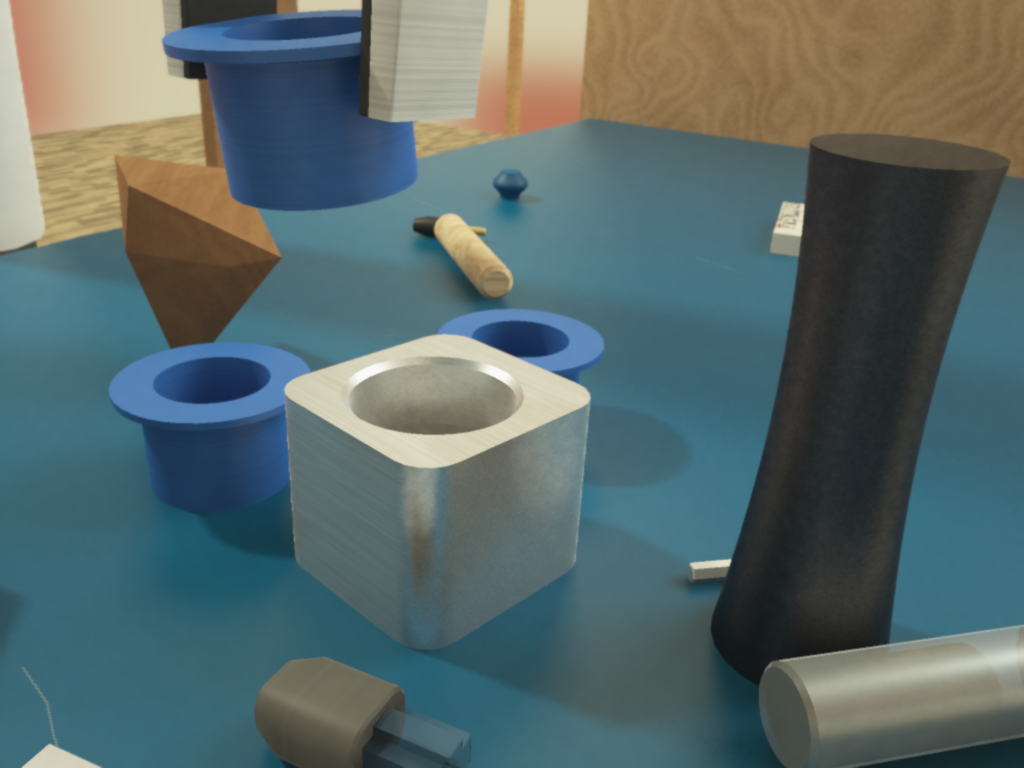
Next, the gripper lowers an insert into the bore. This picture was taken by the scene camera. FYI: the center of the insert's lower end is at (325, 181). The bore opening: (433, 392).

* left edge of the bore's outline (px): (348, 393)
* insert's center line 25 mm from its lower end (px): (306, 51)
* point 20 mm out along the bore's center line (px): (434, 308)
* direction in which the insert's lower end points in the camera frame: [0.04, 0.87, 0.49]
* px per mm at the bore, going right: 4.5
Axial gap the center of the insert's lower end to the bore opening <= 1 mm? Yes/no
no
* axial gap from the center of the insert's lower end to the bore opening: 46.4 mm
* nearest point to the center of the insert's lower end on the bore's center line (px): (435, 185)
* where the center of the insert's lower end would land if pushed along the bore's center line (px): (333, 388)
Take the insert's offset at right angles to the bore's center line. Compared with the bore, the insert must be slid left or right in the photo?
Right
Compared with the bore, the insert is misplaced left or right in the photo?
Left
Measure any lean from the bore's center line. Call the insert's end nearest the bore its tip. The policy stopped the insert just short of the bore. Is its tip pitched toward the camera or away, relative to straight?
Its tip is pitched away from the camera.
